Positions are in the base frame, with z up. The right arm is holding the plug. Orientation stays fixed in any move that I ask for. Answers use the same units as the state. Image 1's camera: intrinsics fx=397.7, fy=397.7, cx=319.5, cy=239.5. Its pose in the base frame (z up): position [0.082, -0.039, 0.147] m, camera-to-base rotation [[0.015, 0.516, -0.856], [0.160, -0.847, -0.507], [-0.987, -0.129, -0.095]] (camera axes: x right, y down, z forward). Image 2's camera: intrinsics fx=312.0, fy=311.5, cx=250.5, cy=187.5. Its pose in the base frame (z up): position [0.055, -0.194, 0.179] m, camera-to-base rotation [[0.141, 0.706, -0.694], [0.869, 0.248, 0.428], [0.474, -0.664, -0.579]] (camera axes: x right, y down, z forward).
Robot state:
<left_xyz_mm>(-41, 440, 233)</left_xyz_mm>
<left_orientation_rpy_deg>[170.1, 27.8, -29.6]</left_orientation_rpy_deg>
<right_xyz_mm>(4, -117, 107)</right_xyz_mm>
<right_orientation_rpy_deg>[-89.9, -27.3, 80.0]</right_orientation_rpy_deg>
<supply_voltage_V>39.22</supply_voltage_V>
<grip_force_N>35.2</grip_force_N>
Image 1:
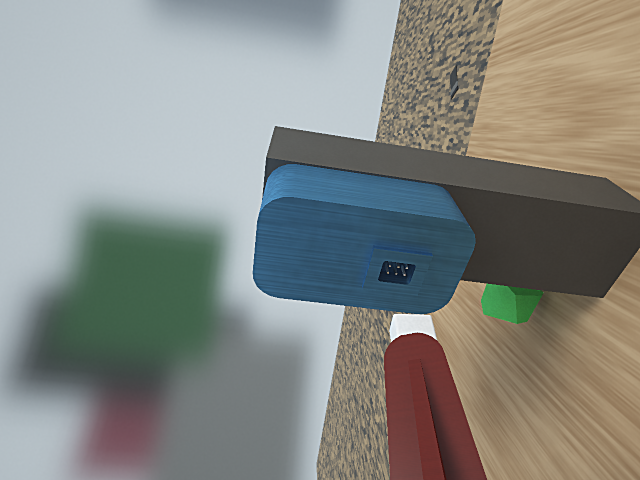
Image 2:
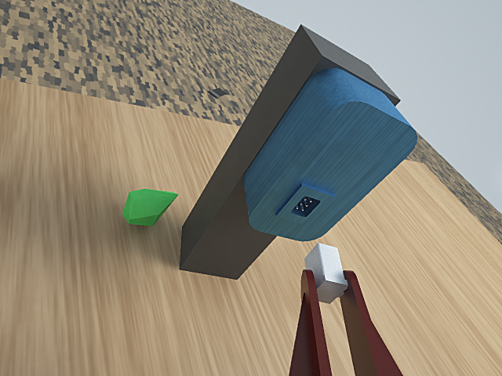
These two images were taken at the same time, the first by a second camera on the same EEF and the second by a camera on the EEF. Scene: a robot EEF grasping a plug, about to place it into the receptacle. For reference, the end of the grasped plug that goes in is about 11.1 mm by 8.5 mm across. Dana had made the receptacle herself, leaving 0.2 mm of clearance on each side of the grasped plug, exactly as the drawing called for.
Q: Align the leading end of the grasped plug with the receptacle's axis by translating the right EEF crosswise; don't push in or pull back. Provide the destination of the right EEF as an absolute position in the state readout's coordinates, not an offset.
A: (4, -117, 107)
